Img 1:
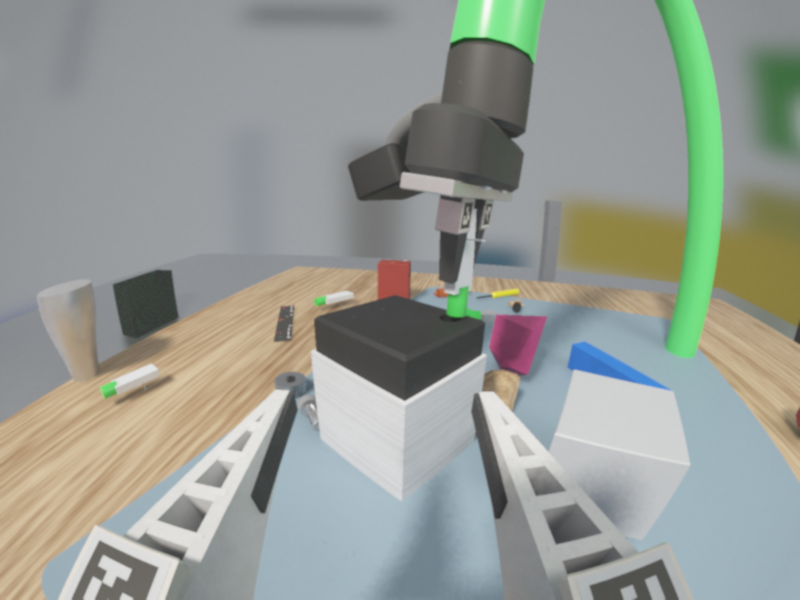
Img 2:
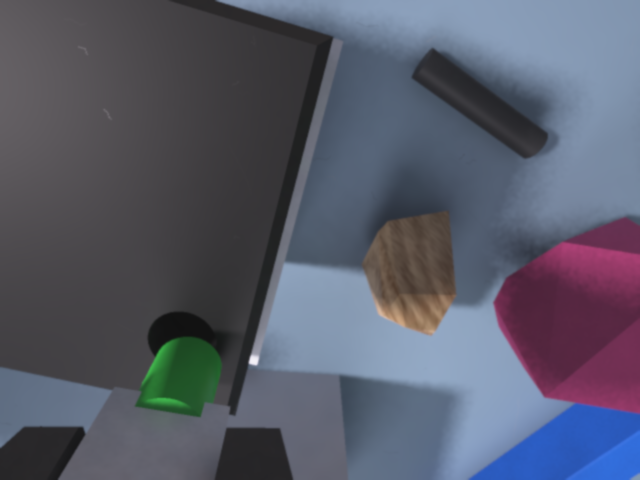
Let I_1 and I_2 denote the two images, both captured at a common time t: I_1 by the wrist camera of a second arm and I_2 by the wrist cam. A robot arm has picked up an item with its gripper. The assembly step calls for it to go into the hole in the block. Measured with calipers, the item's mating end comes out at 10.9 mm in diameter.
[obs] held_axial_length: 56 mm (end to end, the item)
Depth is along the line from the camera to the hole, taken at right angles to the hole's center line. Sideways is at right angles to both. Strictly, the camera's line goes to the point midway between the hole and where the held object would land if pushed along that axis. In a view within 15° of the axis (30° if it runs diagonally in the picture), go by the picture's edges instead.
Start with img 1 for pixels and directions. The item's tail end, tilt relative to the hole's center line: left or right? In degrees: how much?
0°
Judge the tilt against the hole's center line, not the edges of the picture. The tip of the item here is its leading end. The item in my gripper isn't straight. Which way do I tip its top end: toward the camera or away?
Toward the camera.
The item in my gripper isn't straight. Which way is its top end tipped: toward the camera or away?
Away from the camera.
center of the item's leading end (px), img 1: (456, 314)
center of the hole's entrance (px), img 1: (450, 318)
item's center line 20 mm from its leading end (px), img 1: (459, 277)
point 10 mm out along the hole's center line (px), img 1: (451, 300)
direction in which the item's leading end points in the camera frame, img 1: [-0.03, 0.97, 0.23]
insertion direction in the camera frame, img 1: [-0.02, 0.96, 0.29]
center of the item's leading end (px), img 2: (189, 363)
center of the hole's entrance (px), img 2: (182, 341)
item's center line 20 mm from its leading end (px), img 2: (153, 458)
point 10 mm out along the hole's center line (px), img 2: (162, 379)
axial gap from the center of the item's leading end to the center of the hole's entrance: 2.2 mm
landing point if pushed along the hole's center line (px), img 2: (193, 355)
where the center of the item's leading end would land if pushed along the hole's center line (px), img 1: (456, 318)
